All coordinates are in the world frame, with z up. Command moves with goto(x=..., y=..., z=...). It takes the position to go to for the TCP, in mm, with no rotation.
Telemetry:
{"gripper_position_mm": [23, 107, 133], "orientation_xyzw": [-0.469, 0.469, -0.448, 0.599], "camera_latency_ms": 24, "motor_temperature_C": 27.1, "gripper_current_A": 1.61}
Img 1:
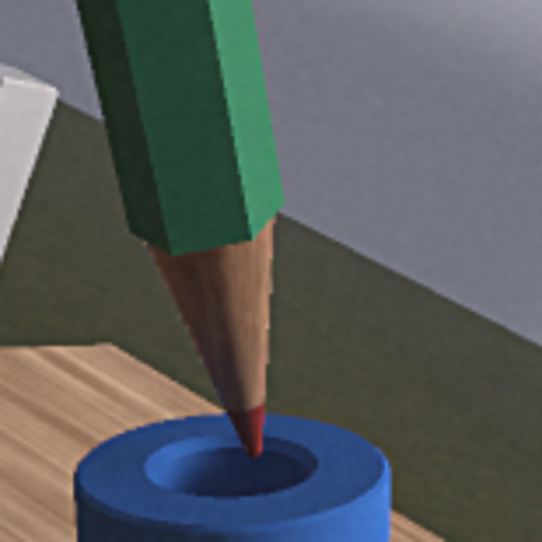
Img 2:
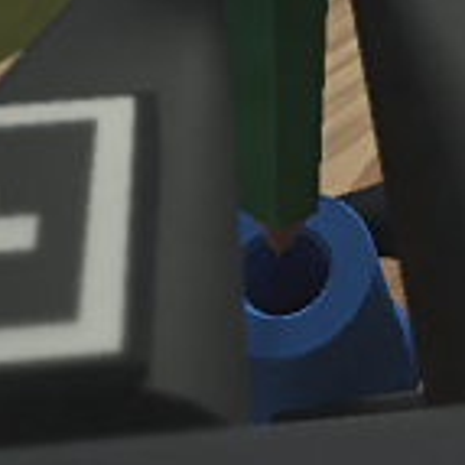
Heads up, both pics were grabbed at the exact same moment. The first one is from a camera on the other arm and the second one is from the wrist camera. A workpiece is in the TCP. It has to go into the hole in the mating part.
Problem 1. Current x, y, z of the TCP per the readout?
[23, 107, 133]
